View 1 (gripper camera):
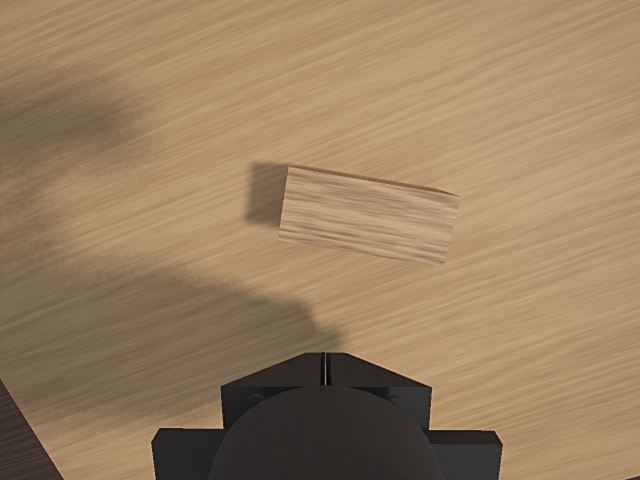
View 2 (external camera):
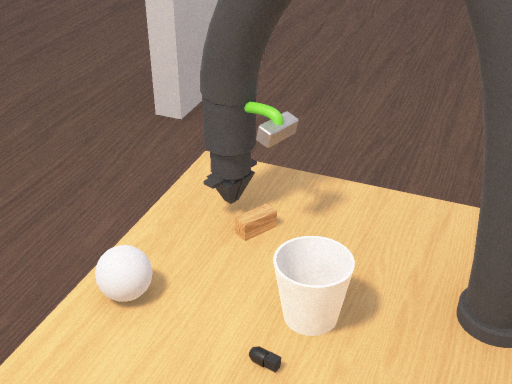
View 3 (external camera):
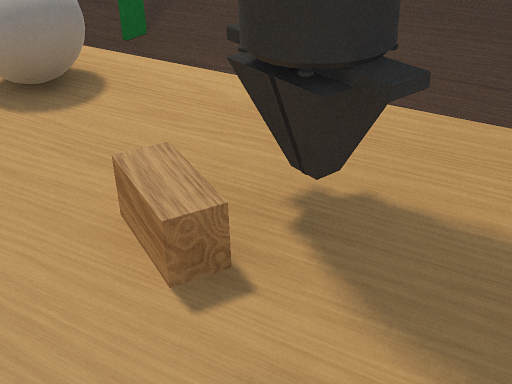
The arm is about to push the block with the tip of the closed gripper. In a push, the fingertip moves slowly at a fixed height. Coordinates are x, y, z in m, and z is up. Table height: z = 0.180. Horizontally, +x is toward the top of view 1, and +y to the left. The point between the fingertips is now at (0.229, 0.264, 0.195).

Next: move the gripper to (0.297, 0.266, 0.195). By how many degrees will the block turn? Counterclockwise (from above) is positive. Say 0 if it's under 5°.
-40

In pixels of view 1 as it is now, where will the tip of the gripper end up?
(320, 188)

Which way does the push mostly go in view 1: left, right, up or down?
up

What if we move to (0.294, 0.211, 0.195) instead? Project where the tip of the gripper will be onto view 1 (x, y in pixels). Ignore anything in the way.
(481, 198)

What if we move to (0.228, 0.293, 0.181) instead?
(256, 350)

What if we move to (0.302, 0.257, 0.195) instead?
(347, 174)
